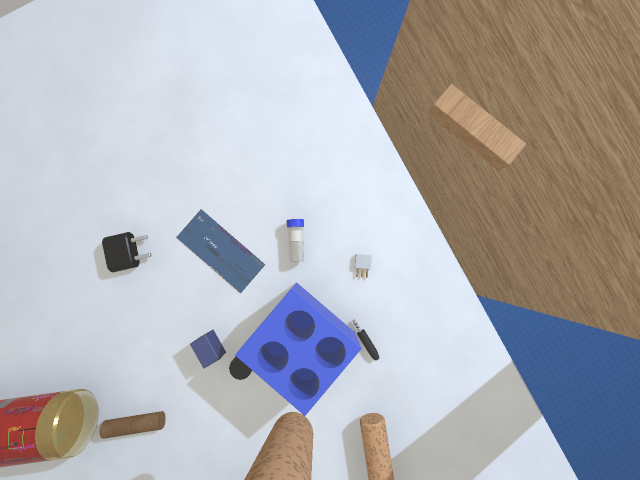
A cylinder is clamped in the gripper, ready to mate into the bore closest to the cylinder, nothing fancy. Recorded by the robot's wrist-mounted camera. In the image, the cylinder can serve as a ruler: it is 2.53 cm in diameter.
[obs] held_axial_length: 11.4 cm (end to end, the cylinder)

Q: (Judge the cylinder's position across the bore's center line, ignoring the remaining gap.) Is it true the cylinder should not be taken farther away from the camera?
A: No

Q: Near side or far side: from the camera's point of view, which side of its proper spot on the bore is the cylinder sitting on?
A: Near side

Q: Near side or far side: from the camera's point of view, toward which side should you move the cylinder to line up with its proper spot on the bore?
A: Far side

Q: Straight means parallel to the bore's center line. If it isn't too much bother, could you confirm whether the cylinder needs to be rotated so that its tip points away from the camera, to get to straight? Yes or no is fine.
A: No

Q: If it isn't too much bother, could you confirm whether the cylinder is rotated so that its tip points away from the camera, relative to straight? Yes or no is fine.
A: Yes

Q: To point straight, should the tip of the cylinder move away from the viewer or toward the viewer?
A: toward

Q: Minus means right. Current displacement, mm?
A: 2.9 mm

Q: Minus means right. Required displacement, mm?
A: -2.9 mm

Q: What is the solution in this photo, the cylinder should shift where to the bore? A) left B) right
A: B
